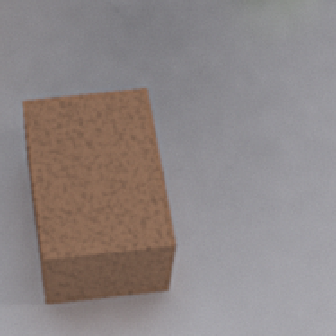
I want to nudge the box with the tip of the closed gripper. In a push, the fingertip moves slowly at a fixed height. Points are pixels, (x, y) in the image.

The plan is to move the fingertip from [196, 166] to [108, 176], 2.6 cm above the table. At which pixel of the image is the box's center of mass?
[96, 196]

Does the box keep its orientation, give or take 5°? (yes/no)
no
